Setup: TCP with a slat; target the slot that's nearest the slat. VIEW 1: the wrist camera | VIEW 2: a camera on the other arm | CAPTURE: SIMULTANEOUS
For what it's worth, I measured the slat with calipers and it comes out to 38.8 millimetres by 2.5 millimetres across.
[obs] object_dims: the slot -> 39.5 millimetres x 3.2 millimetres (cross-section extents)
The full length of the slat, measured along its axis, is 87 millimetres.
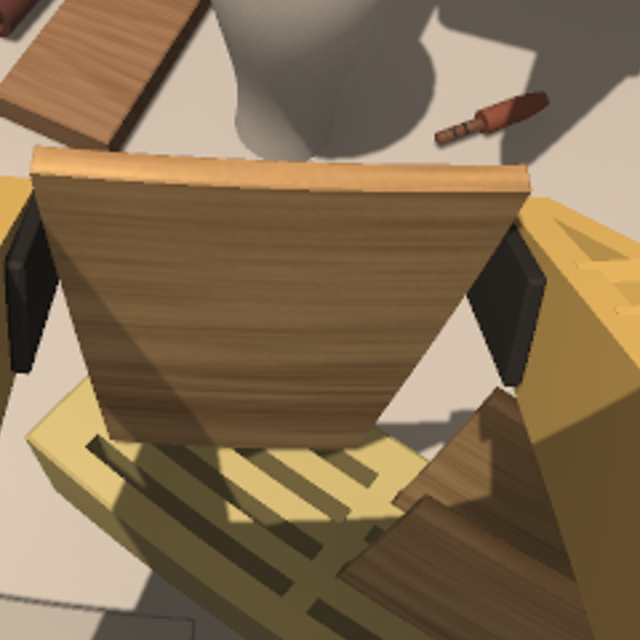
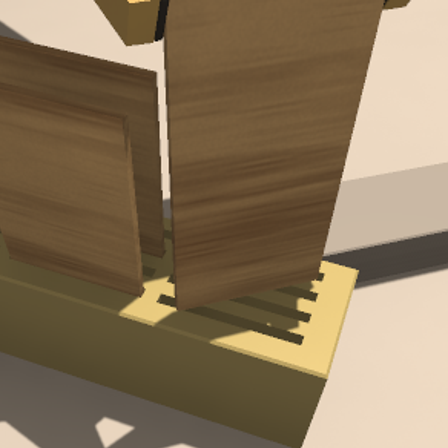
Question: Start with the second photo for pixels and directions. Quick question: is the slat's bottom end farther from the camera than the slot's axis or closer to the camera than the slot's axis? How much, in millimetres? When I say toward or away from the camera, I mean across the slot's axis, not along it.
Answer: 0 mm
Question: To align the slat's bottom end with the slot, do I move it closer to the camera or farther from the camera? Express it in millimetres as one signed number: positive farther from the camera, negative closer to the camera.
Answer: 0
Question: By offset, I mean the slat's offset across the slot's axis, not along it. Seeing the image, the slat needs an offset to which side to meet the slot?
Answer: The left
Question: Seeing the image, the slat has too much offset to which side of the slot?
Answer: The right
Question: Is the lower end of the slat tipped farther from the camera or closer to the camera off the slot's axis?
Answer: closer
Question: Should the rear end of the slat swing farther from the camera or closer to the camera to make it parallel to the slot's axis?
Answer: closer
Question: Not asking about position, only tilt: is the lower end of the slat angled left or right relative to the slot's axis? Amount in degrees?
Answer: right, 1 deg
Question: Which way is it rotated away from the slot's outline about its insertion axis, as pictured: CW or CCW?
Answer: CCW
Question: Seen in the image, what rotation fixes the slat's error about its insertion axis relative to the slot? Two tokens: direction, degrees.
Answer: clockwise 37
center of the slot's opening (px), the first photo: (246, 448)
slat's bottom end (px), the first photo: (233, 440)
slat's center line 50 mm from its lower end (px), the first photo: (254, 339)
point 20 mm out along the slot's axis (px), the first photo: (254, 412)
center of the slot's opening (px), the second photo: (238, 297)
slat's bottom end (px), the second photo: (247, 292)
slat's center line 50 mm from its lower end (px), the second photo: (265, 117)
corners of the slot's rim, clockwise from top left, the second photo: (171, 273), (311, 314), (308, 323), (166, 281)
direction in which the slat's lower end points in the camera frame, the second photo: [-0.01, 0.57, 0.82]
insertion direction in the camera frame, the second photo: [-0.02, 0.54, 0.84]
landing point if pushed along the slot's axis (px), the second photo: (246, 297)
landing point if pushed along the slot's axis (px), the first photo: (232, 444)
